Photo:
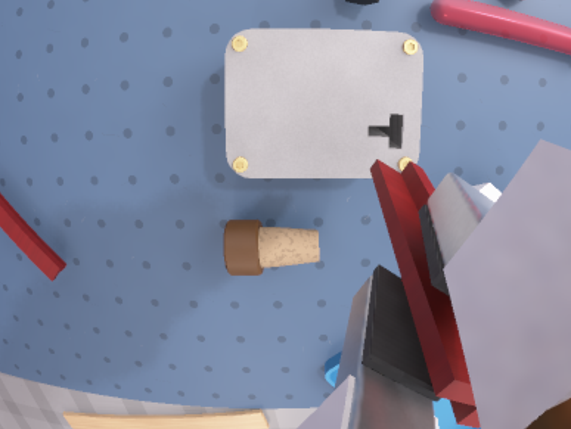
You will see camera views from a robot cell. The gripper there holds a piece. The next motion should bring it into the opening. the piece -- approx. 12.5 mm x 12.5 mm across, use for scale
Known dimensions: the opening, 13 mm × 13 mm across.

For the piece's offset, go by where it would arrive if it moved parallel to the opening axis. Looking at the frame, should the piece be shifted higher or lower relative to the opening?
Higher
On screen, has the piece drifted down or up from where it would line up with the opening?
Down
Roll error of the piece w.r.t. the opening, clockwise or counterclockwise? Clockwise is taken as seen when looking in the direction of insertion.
clockwise
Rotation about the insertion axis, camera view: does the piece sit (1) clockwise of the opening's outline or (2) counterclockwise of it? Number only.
1
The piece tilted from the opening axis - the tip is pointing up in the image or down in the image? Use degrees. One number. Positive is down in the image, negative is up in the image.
-9.5
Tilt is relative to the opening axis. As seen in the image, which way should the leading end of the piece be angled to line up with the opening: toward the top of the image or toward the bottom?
bottom
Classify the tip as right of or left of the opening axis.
left
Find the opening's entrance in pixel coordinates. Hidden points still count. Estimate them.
[385, 131]
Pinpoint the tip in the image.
[391, 175]
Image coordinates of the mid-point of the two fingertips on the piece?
[425, 255]
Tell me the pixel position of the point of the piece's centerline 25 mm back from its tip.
[409, 219]
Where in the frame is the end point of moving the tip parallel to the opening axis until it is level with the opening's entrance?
[369, 148]
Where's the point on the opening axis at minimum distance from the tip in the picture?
[413, 151]
